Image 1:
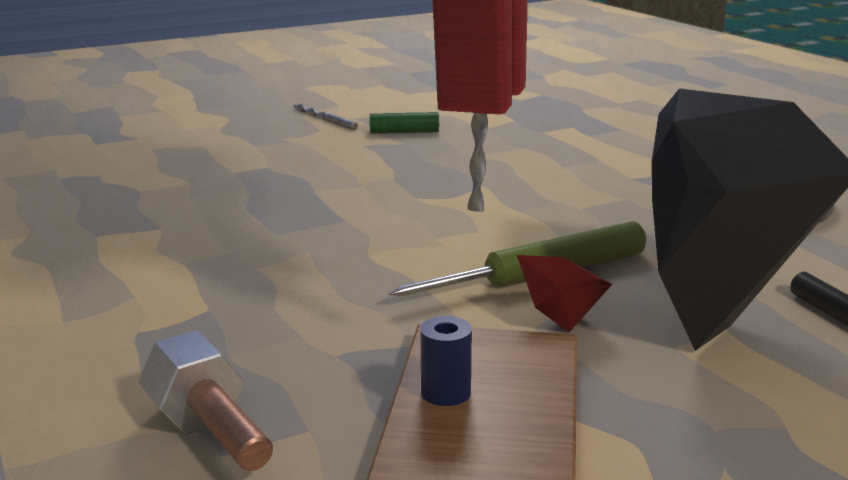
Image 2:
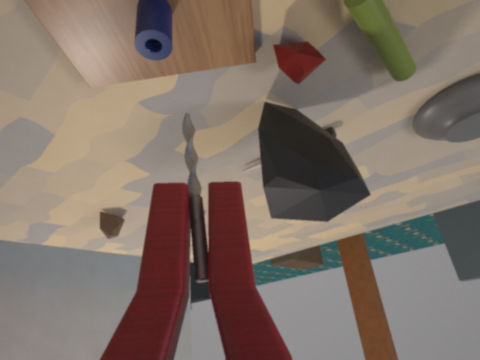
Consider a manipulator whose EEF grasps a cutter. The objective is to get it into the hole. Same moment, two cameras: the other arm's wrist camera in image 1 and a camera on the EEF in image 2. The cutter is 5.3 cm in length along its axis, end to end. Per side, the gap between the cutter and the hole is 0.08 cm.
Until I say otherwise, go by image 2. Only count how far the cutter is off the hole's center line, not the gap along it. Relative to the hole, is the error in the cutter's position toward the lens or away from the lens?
Away from the lens
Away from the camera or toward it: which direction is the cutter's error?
Away from the camera.
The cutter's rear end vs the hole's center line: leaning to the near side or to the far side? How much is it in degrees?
0°
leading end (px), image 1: (475, 210)
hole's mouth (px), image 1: (446, 328)
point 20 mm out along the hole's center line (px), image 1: (446, 256)
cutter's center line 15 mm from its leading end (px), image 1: (478, 152)
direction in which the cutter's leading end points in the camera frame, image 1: [-0.02, 0.94, 0.35]
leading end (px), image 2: (187, 116)
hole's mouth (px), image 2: (153, 45)
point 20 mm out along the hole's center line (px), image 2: (152, 88)
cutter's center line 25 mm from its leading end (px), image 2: (193, 183)
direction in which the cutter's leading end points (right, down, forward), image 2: [-0.15, -0.89, 0.42]
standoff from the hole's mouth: 29 mm
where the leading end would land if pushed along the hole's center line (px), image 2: (185, 55)
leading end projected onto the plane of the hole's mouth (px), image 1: (474, 311)
